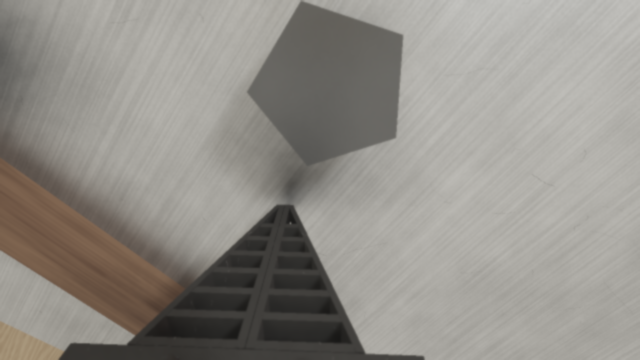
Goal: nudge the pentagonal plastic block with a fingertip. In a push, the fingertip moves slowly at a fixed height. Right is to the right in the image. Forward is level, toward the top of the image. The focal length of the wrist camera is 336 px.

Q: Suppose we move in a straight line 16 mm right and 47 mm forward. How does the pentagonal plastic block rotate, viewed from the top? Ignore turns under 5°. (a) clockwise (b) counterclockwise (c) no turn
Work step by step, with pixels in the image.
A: The push goes from (285, 211) to (320, 114).
In the image, it goes mostly up.
The center of mass is at (330, 83). Projected to the push's height, it's at (331, 79).
The push's line passes through the center of mass.
Pushing up, through the center of mass, slides it with almost no turn.
Answer: c

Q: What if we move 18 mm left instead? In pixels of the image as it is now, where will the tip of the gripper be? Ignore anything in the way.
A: (246, 210)
